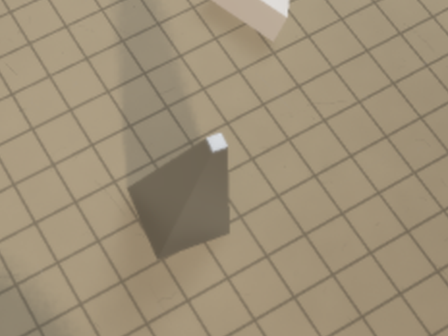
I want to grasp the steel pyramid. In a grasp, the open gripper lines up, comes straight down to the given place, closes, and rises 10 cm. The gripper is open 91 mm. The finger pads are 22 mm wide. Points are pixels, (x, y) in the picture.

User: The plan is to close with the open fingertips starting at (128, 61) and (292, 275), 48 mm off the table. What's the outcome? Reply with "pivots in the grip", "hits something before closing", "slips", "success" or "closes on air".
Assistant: success
